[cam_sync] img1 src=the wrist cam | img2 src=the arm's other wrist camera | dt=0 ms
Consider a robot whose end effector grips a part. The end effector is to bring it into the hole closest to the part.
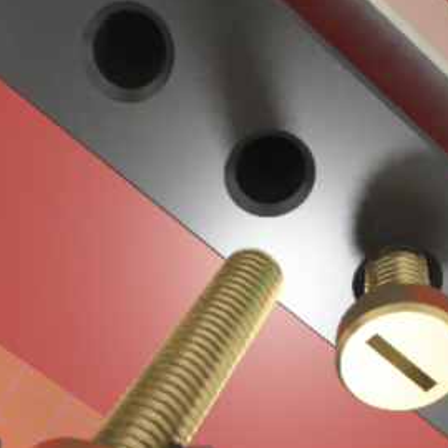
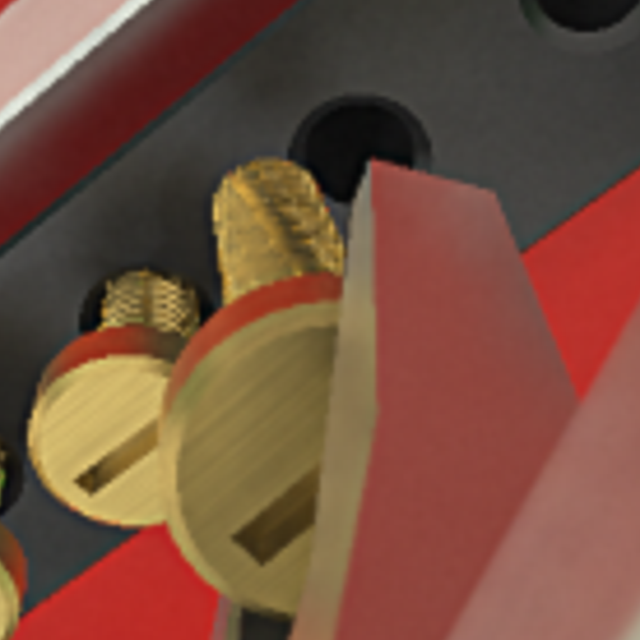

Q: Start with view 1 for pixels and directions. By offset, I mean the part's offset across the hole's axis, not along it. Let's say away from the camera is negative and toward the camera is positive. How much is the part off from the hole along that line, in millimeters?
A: -9.2 mm
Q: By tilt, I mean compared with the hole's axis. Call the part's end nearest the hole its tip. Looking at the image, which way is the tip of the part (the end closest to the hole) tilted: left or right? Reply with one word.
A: right
